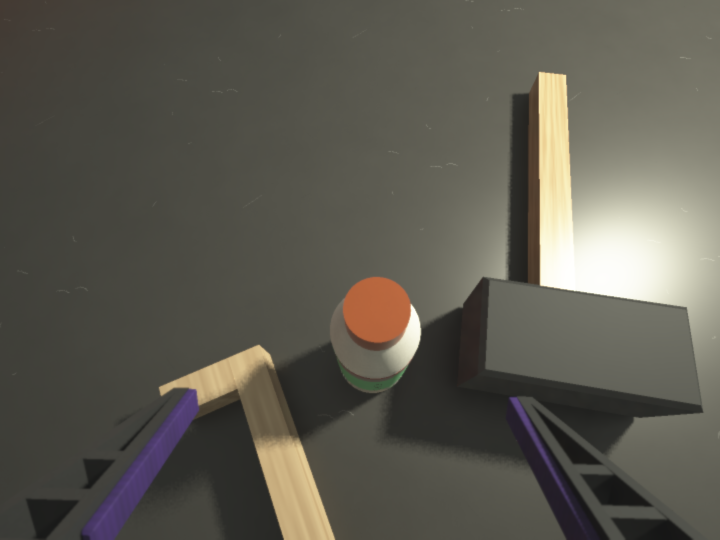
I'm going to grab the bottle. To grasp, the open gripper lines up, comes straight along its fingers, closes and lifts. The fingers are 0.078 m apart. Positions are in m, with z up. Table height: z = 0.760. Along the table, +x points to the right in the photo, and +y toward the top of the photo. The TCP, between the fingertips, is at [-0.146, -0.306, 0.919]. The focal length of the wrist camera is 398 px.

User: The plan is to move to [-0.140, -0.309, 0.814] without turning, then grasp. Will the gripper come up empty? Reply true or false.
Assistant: true

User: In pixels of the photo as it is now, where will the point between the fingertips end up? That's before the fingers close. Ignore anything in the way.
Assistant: [370, 426]

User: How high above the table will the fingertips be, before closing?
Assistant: 0.054 m
